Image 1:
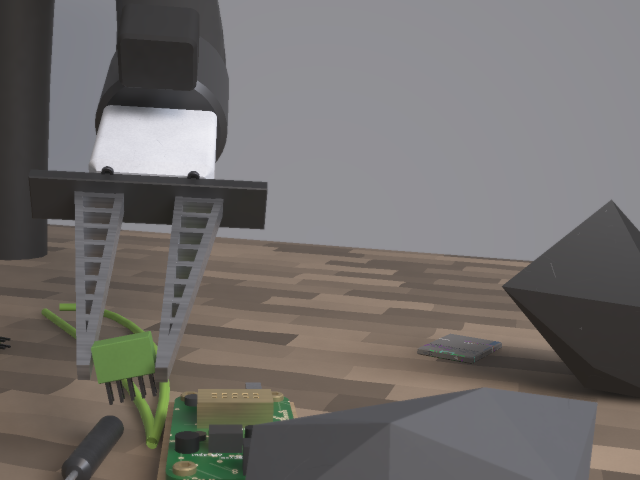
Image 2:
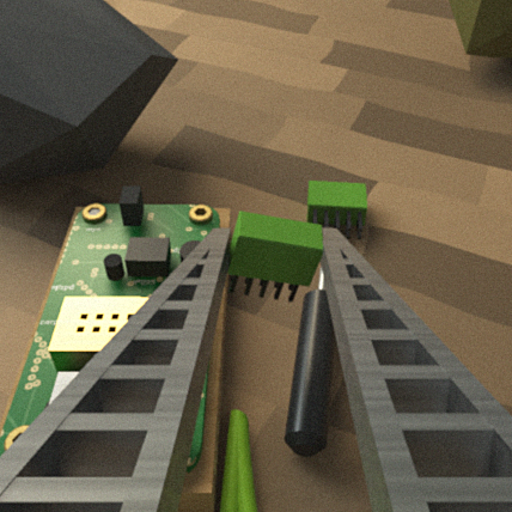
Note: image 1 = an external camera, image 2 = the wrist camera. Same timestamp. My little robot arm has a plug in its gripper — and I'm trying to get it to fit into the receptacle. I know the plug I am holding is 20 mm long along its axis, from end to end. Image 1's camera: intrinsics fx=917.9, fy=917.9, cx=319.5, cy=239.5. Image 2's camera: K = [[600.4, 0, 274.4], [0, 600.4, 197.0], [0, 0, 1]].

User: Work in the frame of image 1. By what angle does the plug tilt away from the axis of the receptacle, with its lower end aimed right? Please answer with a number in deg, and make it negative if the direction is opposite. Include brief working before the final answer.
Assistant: Lower end at (133, 398)
20 mm back along its center line: (121, 339)
If it were straight, that would be at (134, 338)
The difference has a component of 13.0 px left
At about 3.17 px/mm, that's 13.0 / 3.17 = 4.1 mm
Its tail end leans asin(4.1 / 20) = 12° that way, so its lower end points right
Answer: 12
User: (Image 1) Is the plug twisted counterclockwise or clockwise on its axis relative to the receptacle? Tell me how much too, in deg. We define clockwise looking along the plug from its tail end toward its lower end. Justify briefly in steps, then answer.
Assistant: Across its lower end, its midline runs from (110, 402) to (156, 393)
Matched to the receptacle, that would run from (110, 403) to (156, 393)
So it's rolled about 1° clockwise
Answer: 1 degree clockwise
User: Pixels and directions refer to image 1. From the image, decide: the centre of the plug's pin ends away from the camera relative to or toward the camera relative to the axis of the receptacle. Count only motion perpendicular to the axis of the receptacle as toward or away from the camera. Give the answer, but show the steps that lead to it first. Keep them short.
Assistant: Image 1: lower end at (133, 398), receptacle at (235, 395)
Image 2: lower end at (261, 289), receptacle at (113, 322)
Let g be the gap along the axis, d the offset away from image 1's camera, and s the offset to the right in image 1
s ≈ -33.2 mm
In image 1 it looks -1.2 mm out along the axis: 0.95 g + 0.3 d + 0.02 s = -1.2
In image 2 it looks -2.1 mm out along the axis: 0.63 g - 0.73 d + 0.27 s = -2.1
Solving: g = 1.9 mm, d = -7.8 mm
Answer: toward
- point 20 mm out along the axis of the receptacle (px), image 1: (236, 337)
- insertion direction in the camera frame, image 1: [-0.04, 0.99, 0.13]
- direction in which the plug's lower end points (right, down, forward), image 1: [0.17, 0.97, 0.15]
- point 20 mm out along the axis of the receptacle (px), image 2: (98, 262)
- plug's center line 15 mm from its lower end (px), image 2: (276, 246)
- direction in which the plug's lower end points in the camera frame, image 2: [-0.23, 0.73, 0.64]
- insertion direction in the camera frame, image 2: [-0.03, 0.75, 0.66]
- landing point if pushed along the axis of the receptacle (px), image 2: (261, 294)
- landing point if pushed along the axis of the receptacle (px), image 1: (133, 403)
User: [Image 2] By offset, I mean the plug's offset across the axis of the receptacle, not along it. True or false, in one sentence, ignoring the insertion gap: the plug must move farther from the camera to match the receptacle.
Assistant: False, it must not move farther from the camera.
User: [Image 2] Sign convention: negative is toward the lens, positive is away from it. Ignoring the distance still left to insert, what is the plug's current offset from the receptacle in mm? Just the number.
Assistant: 2.4
